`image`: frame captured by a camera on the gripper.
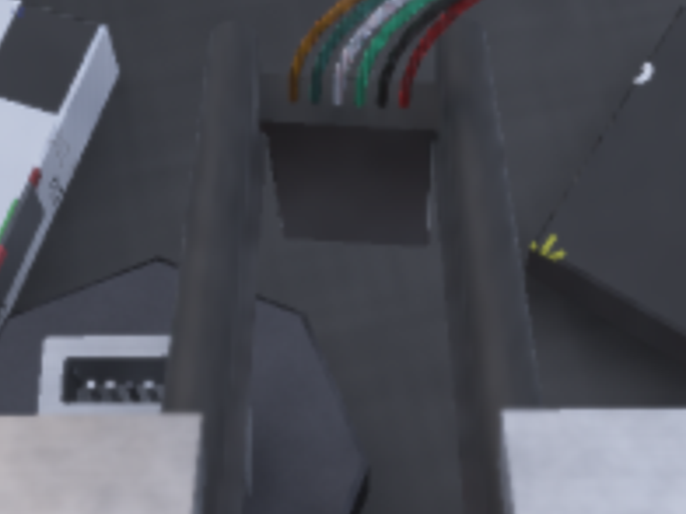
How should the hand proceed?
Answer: Swing the held wire connector's tail end 4 deg toward the camera, pivoting on its tip. Twist it 5 deg counterclockwise, as seen from its tail end. Shift the held wire connector 0.0247 m left and 0.0098 m toward the camera. Then push it straight in.
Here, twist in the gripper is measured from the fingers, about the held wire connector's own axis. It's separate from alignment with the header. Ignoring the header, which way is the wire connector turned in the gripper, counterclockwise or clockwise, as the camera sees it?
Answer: It's turned clockwise in the gripper.
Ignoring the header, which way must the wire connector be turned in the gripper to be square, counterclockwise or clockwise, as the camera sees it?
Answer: It must be turned counterclockwise in the gripper.
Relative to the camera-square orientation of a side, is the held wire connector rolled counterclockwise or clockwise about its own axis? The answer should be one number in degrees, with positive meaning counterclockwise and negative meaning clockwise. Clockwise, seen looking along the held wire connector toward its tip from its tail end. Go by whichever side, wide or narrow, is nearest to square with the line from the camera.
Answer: -8
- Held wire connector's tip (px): [356, 224]
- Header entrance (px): [137, 379]
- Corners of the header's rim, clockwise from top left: [63, 356], [214, 355], [213, 403], [59, 404]
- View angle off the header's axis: 19 deg
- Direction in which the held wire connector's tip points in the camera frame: [0.04, 0.55, 0.84]
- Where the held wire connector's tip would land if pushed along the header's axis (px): [356, 247]
